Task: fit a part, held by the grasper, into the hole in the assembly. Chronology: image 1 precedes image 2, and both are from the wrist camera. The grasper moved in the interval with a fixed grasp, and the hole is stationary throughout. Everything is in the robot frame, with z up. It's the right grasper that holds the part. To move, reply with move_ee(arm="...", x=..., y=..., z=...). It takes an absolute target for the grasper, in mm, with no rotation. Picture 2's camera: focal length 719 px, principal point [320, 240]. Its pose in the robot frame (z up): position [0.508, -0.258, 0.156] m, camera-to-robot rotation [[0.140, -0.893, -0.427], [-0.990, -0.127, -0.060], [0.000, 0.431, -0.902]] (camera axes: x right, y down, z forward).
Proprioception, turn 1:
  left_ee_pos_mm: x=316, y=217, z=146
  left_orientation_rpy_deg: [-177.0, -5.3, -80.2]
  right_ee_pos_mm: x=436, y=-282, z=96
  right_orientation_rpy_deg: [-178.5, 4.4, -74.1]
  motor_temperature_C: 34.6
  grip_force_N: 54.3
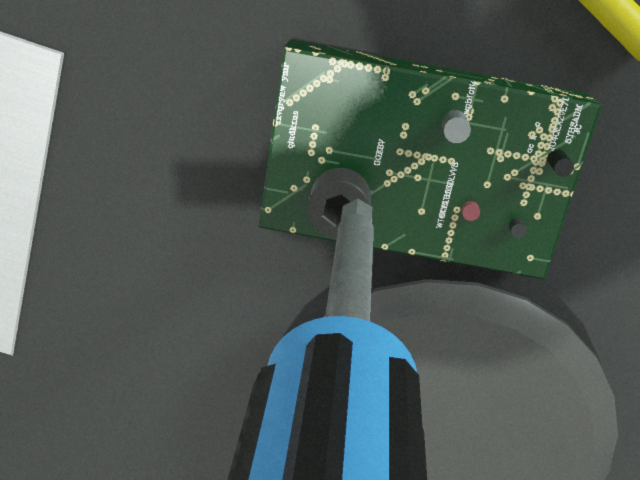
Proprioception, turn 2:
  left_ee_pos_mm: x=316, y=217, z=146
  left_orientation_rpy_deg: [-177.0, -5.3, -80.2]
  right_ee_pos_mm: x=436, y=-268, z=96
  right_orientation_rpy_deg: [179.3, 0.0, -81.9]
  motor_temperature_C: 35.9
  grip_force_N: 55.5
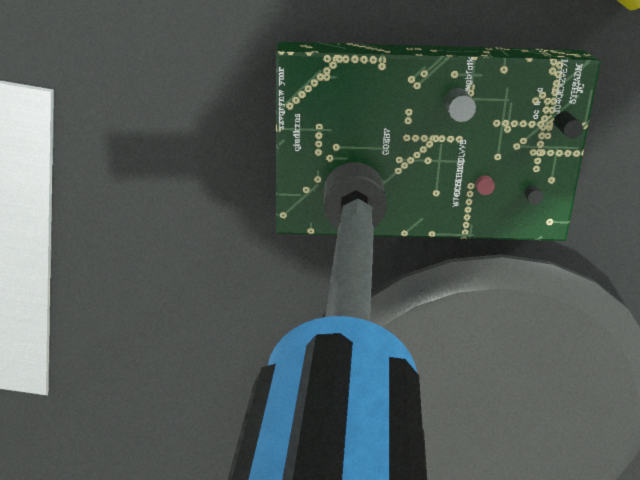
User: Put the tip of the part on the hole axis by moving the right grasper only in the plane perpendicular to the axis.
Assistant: move_ee(arm="right", x=434, y=-268, z=96)
